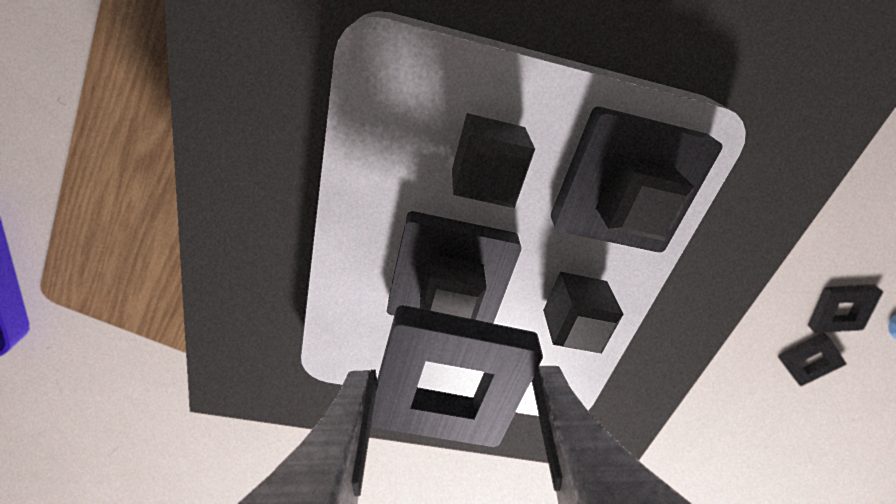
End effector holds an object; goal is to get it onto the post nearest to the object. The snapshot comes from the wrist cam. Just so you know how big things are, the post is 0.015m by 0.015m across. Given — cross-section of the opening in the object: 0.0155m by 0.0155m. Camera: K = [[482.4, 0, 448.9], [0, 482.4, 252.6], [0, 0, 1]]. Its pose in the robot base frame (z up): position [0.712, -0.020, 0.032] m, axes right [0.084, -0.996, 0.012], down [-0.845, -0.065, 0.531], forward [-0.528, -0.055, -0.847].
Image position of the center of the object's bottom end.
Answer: (450, 369)
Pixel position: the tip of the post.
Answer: (452, 309)
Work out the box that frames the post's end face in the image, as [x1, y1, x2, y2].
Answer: [427, 289, 477, 328]
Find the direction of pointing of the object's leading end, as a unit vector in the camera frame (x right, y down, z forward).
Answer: [-0.01, -0.53, 0.85]
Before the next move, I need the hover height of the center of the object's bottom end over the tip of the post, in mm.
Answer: 18
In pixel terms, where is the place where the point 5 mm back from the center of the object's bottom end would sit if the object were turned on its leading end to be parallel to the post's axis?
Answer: (451, 385)
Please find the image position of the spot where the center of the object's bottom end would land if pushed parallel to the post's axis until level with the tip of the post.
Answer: (449, 319)
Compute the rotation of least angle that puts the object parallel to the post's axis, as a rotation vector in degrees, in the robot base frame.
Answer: [0, 0, 0]
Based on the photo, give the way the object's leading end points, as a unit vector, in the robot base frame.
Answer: [0.00, 0.00, -1.00]
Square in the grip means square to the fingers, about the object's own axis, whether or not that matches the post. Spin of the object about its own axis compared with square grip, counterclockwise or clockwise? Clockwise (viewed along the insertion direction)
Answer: Clockwise
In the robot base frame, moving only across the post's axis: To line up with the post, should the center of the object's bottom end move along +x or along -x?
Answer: +x
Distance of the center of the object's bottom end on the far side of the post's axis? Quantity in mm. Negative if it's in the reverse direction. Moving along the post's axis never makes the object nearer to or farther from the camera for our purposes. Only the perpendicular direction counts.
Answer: 3
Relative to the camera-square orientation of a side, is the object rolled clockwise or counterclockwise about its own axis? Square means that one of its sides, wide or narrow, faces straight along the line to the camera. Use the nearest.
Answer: Clockwise
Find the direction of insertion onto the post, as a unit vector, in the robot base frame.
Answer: [0.00, 0.00, -1.00]
